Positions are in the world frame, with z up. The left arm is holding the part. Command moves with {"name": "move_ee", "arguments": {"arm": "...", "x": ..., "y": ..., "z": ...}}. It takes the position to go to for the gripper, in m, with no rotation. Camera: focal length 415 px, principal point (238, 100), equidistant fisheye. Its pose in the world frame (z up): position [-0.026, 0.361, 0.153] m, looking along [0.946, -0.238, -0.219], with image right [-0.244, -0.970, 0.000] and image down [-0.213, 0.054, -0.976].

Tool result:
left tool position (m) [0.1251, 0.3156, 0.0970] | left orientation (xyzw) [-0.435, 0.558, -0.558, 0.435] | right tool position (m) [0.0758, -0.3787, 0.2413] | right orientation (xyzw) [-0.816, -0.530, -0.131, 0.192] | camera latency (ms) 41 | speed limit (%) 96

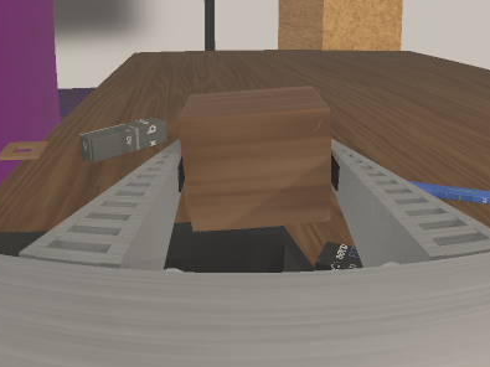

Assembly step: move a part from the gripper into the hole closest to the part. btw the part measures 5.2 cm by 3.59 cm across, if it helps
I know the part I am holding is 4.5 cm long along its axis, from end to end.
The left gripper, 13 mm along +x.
{"name": "move_ee", "arguments": {"arm": "left", "x": 0.1381, "y": 0.3156, "z": 0.0970}}
